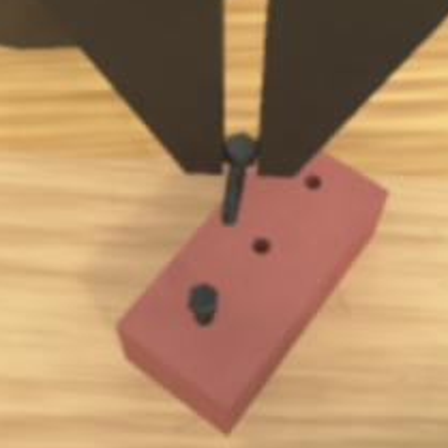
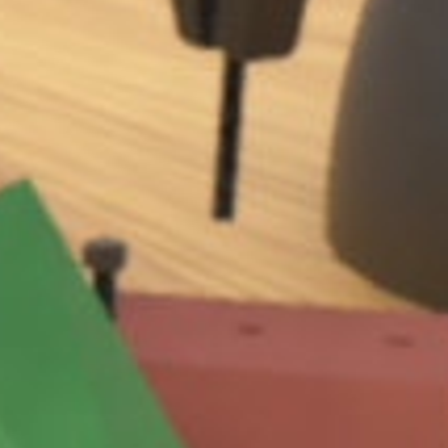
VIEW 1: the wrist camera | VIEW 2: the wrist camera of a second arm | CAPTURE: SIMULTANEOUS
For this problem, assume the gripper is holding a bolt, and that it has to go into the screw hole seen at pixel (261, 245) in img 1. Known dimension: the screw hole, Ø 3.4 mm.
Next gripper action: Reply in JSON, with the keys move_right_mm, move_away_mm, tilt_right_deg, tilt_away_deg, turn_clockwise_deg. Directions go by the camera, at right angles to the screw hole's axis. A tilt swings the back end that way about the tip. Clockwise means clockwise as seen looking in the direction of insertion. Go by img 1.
{"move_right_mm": 5.9, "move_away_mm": 1.0, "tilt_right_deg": -4, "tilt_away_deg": 0, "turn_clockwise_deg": 0}
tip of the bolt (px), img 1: (228, 219)
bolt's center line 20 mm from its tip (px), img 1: (239, 157)
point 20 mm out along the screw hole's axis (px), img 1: (266, 191)
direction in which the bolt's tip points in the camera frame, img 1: [-0.12, 0.53, 0.84]
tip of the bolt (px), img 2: (222, 218)
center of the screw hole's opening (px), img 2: (249, 329)
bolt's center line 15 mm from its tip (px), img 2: (232, 91)
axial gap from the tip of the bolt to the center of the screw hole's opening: 11.5 mm
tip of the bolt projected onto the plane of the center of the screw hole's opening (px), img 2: (218, 315)
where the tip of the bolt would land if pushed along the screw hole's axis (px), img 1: (228, 249)
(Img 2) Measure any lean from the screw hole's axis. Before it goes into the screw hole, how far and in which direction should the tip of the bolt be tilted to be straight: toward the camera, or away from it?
3.9° toward the camera
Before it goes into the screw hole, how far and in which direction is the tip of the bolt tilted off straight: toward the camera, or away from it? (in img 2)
3.9° away from the camera
